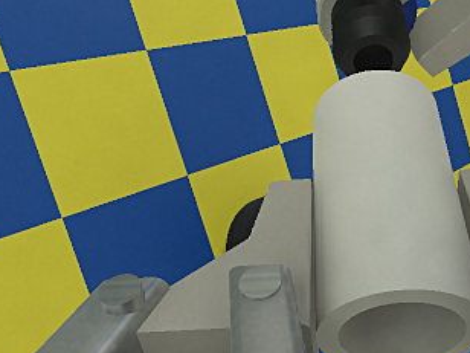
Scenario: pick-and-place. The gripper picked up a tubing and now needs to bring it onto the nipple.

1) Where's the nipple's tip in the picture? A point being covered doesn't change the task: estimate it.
[373, 61]
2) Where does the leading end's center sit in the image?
[374, 119]
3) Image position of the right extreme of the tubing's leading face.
[437, 110]
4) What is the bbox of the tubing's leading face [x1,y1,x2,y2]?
[312, 69, 437, 162]
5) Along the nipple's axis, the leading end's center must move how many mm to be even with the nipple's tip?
17.3 mm
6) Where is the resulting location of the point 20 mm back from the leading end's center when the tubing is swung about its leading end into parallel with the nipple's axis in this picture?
[386, 213]
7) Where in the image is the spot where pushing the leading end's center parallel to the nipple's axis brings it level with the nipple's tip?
[366, 57]
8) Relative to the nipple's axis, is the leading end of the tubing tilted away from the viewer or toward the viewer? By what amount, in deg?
0 degrees
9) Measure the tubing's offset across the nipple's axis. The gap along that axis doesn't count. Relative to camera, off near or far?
Near
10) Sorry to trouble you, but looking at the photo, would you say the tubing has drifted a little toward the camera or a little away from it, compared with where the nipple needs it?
toward
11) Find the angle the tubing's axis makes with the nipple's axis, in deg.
0
